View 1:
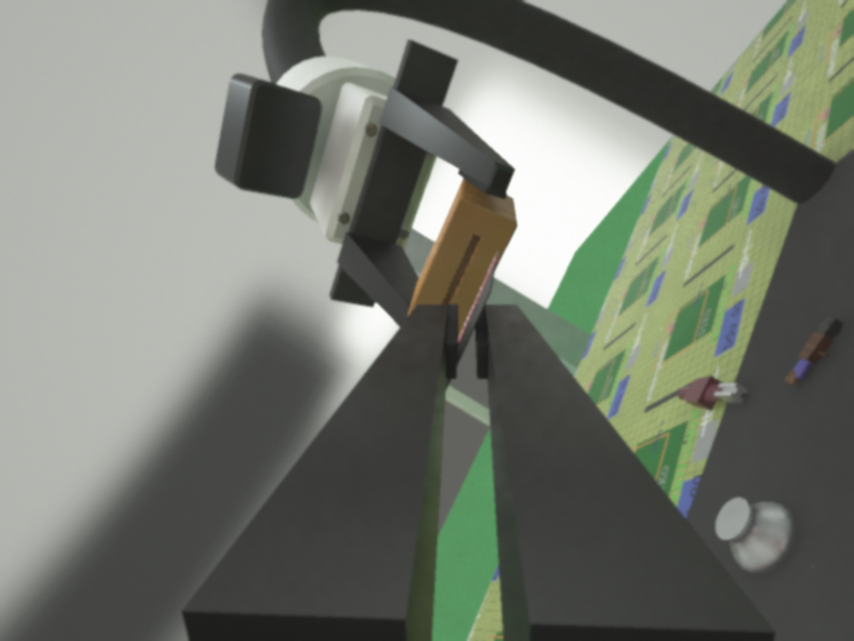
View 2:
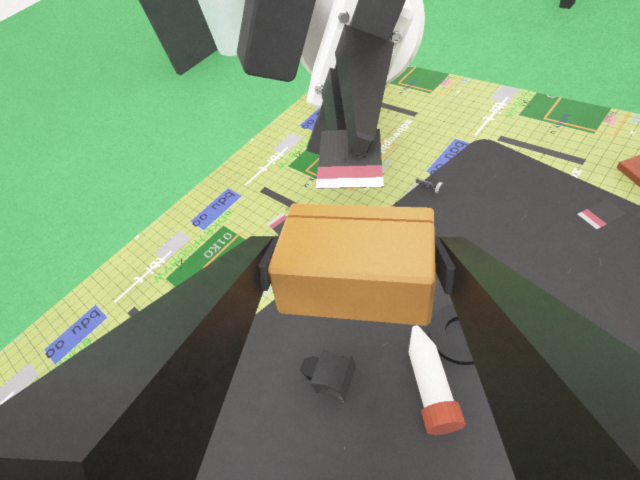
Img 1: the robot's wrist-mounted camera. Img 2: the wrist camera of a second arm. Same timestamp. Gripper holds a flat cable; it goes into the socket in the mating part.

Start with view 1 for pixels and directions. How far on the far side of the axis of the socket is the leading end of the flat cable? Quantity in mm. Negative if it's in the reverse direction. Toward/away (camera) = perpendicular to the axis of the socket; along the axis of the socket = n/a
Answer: -4.8

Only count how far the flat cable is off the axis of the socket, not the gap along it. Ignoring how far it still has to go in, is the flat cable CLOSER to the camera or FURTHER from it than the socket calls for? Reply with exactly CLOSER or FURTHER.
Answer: CLOSER

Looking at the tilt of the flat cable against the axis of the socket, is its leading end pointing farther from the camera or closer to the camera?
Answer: farther

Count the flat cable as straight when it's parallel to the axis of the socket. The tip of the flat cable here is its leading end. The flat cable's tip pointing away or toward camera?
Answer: away

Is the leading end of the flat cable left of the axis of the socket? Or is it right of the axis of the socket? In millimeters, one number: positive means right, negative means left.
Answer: 4.7

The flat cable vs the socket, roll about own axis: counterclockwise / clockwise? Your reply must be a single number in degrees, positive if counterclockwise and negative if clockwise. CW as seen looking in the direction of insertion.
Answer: 2

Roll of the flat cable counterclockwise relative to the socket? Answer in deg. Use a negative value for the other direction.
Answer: 2

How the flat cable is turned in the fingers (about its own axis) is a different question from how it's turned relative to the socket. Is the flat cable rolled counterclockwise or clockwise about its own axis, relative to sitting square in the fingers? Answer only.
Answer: clockwise

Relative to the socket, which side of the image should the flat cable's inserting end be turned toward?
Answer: Left
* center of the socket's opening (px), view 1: [459, 274]
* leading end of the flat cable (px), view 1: [478, 295]
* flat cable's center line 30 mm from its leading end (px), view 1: [465, 347]
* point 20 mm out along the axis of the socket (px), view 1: [455, 309]
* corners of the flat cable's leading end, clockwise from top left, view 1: [496, 252], [498, 253], [461, 335], [459, 334]
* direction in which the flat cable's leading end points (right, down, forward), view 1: [0.16, -0.32, 0.93]
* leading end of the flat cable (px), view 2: [349, 187]
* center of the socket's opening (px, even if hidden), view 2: [361, 228]
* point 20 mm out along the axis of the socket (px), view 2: [368, 184]
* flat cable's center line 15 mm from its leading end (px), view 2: [350, 157]
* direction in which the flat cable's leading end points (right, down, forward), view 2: [-0.06, 0.75, -0.66]
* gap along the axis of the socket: 22.0 mm
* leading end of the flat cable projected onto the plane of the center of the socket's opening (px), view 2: [338, 235]
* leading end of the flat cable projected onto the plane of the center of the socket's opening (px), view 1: [480, 258]

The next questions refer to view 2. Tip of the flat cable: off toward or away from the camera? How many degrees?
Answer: Away, 5°
